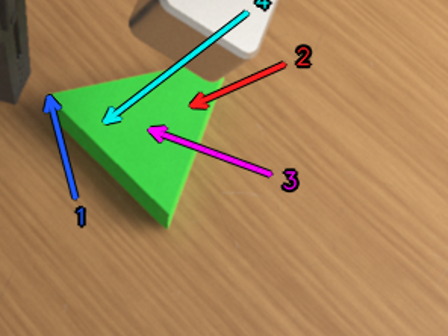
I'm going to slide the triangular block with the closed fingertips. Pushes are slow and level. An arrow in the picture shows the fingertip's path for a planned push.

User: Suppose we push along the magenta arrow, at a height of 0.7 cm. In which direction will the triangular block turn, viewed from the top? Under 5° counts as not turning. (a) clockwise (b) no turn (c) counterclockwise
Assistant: b
